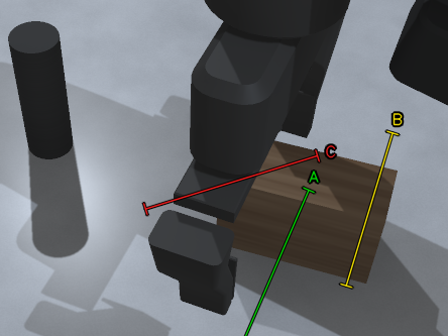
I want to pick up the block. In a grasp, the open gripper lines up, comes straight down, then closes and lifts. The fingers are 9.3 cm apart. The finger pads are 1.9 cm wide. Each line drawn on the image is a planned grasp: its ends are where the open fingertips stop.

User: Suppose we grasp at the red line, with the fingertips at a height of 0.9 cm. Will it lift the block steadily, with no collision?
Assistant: No.
